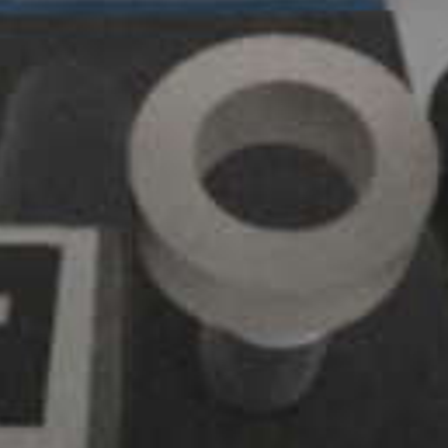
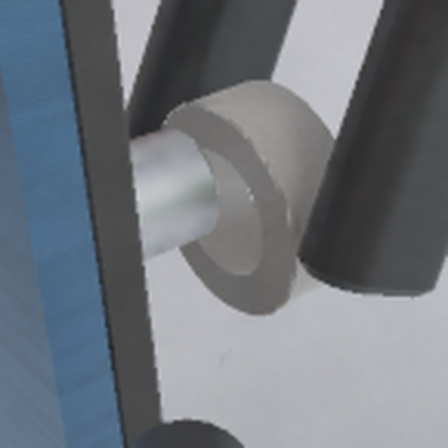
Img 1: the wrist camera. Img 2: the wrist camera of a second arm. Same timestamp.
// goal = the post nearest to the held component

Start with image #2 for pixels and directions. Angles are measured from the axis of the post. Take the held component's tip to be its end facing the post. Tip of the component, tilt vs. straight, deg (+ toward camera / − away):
2°

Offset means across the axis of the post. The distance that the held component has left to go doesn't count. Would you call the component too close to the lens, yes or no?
No

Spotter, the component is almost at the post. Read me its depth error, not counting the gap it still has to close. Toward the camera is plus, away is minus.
-3 mm

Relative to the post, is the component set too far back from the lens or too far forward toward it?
Too far back from the lens, 3 mm.

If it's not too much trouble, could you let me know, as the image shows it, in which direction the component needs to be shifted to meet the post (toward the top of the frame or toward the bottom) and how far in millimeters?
Toward the top of the frame, 5 mm

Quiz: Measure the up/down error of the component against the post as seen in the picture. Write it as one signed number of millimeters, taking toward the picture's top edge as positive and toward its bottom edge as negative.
-5 mm

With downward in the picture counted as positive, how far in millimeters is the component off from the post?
+5 mm
